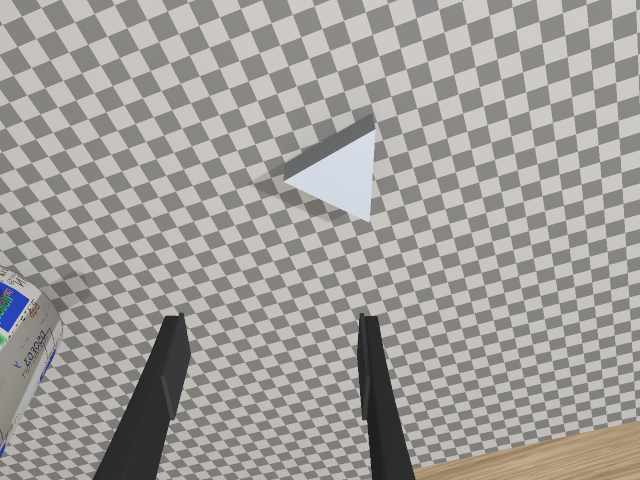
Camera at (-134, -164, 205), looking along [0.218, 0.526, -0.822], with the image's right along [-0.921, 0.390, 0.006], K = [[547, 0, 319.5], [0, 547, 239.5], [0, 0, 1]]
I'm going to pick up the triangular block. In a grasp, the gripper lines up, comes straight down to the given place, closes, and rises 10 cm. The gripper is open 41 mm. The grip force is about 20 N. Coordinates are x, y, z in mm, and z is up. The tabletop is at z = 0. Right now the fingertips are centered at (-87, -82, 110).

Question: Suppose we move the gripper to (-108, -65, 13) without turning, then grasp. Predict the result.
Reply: A finger hits the triangular block on the way in.

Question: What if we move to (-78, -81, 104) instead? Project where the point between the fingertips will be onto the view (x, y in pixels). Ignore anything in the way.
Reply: (245, 331)

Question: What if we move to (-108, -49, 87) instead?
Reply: (388, 332)

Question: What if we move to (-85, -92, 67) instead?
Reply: (261, 213)

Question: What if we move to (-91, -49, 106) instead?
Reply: (338, 402)

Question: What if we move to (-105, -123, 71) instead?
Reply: (274, 97)
